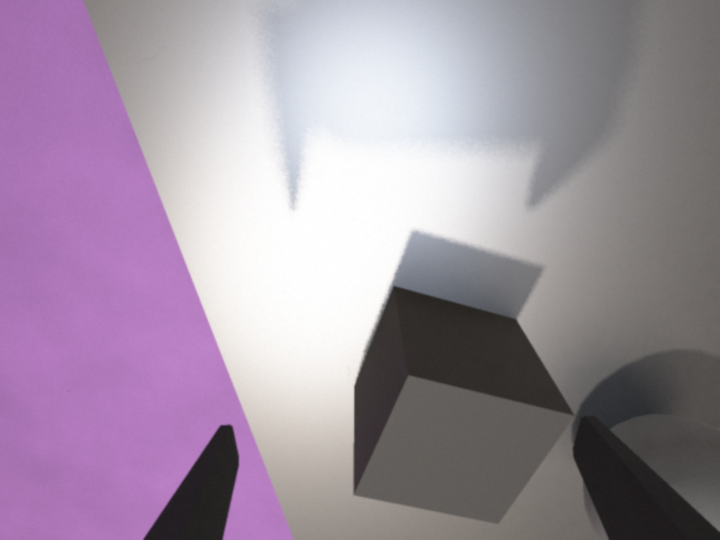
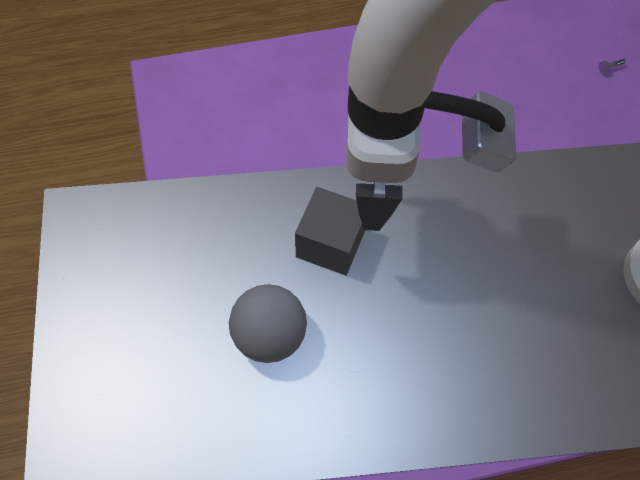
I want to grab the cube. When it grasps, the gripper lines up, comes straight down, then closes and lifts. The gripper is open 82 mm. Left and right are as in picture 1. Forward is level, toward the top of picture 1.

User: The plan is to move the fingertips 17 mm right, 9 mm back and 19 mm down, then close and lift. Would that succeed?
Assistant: No.
